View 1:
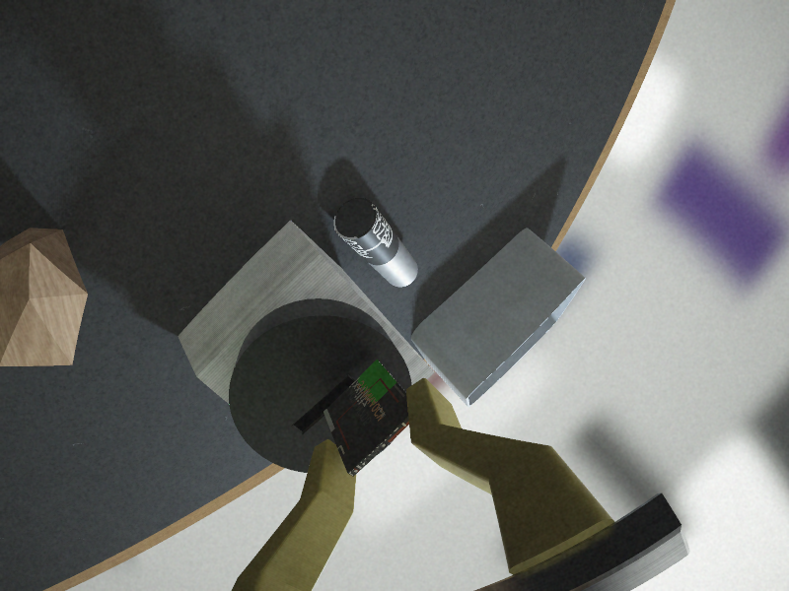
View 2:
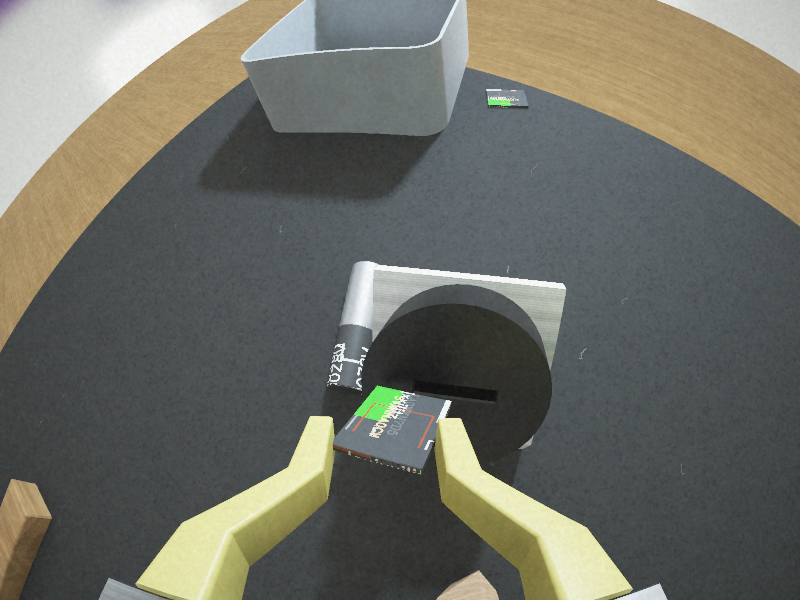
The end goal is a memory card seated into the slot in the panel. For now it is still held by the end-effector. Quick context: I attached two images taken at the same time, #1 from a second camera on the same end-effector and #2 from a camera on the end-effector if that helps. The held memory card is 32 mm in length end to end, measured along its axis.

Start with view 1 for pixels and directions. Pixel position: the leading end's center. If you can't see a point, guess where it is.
(352, 387)
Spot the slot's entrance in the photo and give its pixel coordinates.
(324, 406)
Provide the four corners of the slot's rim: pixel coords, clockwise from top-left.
(293, 426), (348, 377), (357, 384), (302, 432)
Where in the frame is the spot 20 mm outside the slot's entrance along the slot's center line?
(331, 441)
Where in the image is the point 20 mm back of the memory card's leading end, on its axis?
(370, 419)
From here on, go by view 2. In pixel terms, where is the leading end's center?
(413, 396)
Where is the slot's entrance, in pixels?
(454, 392)
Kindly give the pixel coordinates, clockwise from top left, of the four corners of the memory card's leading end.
(377, 385), (451, 400), (450, 406), (377, 390)
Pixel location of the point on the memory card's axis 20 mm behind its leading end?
(391, 432)
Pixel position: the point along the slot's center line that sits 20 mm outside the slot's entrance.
(446, 431)
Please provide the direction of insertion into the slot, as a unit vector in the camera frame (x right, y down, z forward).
[0.24, -0.30, 0.92]
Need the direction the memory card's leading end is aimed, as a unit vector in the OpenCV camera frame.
[0.33, -0.25, 0.91]
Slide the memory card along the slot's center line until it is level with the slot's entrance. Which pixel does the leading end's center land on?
(416, 388)
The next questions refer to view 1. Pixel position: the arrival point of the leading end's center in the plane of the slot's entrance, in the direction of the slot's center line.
(350, 381)
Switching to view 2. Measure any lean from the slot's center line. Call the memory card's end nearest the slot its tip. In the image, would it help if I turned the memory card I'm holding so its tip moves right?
No
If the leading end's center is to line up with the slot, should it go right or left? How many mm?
12.0 mm right
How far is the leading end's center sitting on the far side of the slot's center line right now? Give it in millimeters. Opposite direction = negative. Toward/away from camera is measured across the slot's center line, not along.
+2.5
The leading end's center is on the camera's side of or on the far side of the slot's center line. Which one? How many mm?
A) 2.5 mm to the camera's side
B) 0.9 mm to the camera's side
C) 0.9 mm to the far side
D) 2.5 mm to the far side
D
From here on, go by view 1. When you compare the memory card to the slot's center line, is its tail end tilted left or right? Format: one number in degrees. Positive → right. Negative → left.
+6
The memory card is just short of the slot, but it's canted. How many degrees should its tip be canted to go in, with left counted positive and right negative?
-6°
